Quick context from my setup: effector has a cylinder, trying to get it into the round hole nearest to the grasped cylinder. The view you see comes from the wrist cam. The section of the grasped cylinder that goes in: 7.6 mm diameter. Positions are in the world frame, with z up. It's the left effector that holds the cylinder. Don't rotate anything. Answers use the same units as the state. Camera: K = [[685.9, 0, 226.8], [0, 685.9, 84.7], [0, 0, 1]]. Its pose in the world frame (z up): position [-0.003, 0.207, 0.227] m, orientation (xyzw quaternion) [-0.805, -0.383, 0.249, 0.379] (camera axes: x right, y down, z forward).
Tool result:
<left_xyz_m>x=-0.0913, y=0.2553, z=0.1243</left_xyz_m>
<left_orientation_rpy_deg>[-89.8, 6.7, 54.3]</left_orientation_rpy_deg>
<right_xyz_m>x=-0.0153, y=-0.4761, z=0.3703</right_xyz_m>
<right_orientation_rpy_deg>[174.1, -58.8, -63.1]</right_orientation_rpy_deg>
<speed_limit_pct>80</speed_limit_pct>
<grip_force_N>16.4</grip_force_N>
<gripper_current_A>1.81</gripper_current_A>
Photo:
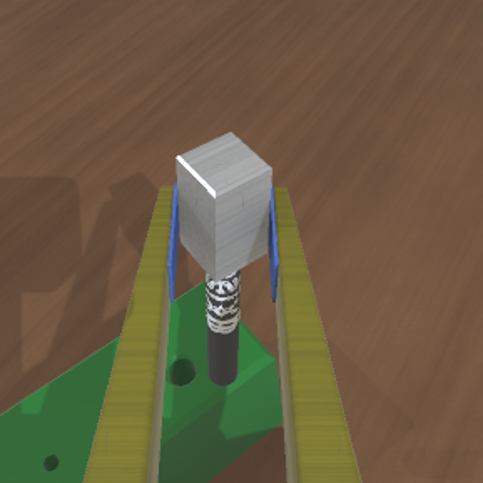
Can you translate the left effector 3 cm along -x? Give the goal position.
x=-0.1213, y=0.2553, z=0.1243

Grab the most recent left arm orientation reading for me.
[-89.8, 6.7, 54.3]

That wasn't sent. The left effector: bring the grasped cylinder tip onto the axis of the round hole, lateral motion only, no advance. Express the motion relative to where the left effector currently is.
x=-0.0119, y=-0.0061, z=0.0000
